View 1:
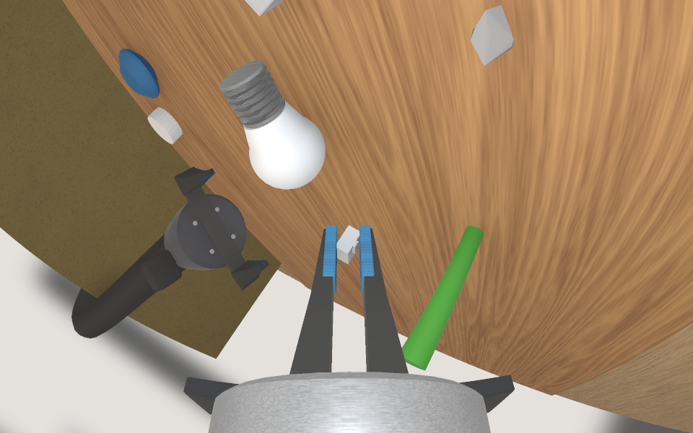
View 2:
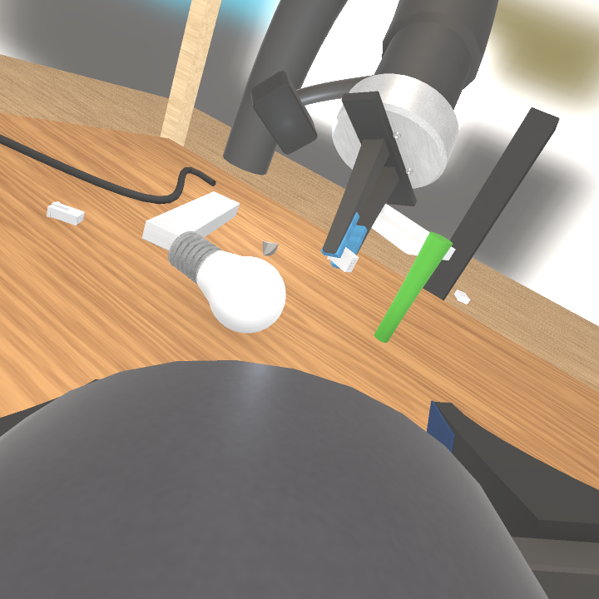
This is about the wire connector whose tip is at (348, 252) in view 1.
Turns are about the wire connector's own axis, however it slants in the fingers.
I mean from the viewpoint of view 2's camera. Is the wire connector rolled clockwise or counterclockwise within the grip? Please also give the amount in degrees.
Counterclockwise, 31°

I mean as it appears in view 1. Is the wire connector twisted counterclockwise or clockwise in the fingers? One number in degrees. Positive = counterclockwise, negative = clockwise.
-31

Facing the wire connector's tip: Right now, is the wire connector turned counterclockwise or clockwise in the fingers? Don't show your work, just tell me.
Counterclockwise
